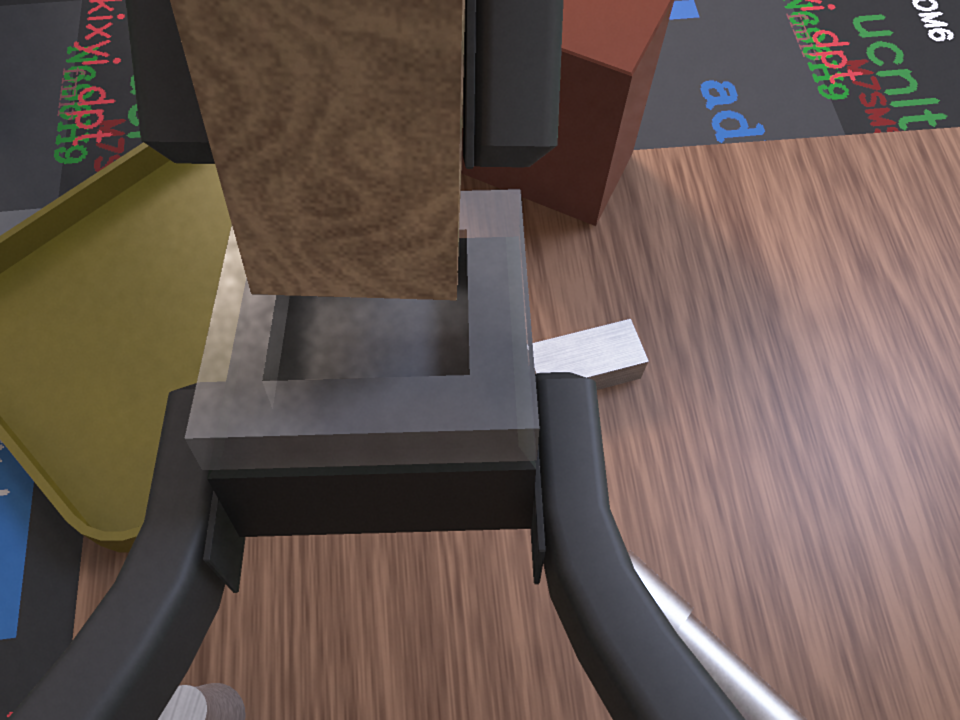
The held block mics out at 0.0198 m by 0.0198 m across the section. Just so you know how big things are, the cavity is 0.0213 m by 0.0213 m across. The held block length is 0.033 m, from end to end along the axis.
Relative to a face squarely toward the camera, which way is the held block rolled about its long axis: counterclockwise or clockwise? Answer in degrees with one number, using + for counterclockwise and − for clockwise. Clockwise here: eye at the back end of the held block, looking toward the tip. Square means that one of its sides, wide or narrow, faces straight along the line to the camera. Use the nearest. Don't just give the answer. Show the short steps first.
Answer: Across its tip, its midline runs from [268, 224] to [459, 230]
Square to the camera, that would run from [266, 235] to [458, 219]
So it's rolled about 9° clockwise
So: -9
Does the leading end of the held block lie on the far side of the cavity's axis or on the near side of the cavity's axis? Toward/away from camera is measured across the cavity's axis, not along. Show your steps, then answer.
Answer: Tip at [363, 227], cavity at [371, 299]
Gap along the axis ≈ 8.5 mm
Pushed straight in, it lands at [373, 282]
Its miss has a component of 16.6 px to the far side
Scale that way ≈ 6.66 px/mm
Offset = 16.6 / 6.66 = 2.5 mm
So: Far side
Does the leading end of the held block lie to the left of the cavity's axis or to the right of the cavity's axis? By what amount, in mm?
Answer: Right, 0.5 mm
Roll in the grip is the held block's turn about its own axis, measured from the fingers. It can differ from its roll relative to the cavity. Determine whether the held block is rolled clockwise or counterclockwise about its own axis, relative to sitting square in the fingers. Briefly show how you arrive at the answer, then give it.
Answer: Across its tip, its midline runs from [268, 224] to [459, 230]
Square in the fingers, that would run from [267, 226] to [459, 228]
So it's rolled about 2° clockwise
So: Clockwise
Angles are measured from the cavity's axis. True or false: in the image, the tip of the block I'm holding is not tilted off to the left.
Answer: False
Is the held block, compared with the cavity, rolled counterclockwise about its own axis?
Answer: No
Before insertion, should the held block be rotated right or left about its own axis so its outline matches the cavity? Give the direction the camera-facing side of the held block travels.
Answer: Right
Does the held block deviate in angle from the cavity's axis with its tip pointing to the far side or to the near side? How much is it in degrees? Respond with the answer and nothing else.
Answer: Far side, 1°
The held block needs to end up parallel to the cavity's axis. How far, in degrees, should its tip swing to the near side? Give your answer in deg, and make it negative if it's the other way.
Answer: +1
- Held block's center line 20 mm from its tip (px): [346, 55]
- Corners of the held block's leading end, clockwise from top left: [282, 161], [461, 167], [456, 302], [251, 296]
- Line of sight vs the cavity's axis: 42°
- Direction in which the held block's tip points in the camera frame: [-0.03, 0.60, 0.80]
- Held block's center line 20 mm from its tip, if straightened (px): [334, 55]
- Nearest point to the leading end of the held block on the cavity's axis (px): [361, 244]
